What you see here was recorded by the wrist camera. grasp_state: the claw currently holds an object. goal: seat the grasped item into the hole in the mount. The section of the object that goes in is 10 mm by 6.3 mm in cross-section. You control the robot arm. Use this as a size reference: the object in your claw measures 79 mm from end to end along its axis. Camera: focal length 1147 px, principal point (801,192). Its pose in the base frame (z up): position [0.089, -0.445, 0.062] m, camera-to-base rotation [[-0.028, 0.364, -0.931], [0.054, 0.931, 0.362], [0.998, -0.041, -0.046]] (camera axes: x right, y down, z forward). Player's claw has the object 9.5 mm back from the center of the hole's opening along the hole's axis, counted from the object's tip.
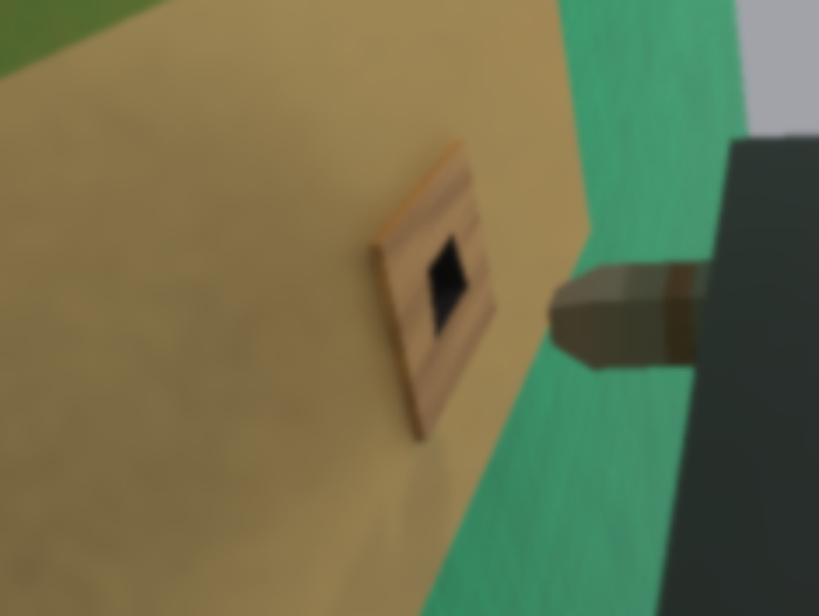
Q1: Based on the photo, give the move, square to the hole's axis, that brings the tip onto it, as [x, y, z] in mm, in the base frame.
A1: [0.0, -3.7, 0.0]
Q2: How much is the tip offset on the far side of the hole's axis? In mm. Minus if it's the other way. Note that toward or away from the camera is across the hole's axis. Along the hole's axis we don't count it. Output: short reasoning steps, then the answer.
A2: Tip at (554,314), hole at (446,281)
Gap along the axis ≈ 9.5 mm
Pushed straight in, it lands at (453,317)
Its miss has a component of 6.2 px to the far side
Scale that way ≈ 3.81 px/mm
Offset = 6.2 / 3.81 = 1.6 mm
=> 1.6
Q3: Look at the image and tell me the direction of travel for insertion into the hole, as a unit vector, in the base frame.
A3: [0.00, 0.00, -1.00]
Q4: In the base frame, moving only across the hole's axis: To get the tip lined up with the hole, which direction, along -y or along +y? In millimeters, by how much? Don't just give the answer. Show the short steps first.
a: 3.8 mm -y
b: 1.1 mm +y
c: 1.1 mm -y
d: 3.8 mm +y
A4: Move toward the bottom of the picture ≈ -3.4 mm, along [0.44, 0.90, 0.00]
Move to the far side ≈ -1.6 mm, along [-0.90, 0.44, 0.00]
y: -3.4 × 0.9 + -1.6 × 0.44 = -3.8 mm
=> a
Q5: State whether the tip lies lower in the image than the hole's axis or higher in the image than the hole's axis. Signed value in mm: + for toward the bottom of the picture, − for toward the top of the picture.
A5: 3.4
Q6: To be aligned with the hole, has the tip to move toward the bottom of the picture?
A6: no
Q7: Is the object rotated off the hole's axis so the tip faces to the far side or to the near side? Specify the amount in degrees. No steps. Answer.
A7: 2° to the near side
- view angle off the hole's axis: 70°
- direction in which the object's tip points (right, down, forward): [-1.00, 0.04, 0.02]
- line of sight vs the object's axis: 77°
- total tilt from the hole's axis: 2°
